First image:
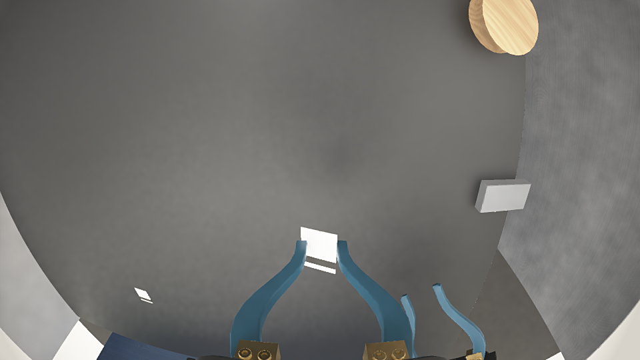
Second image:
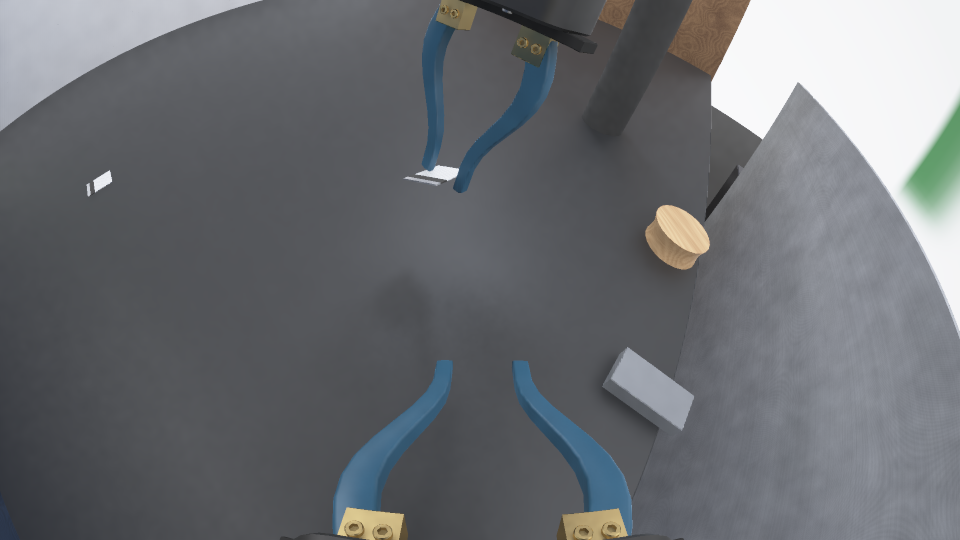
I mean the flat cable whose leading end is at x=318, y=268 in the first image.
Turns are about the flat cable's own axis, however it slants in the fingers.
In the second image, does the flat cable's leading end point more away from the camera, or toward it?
toward
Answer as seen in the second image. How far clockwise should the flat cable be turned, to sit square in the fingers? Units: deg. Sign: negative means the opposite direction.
25
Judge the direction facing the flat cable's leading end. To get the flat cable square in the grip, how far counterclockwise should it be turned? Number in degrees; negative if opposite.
-25
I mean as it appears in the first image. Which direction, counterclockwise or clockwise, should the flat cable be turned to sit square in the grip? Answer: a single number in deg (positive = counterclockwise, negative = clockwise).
25
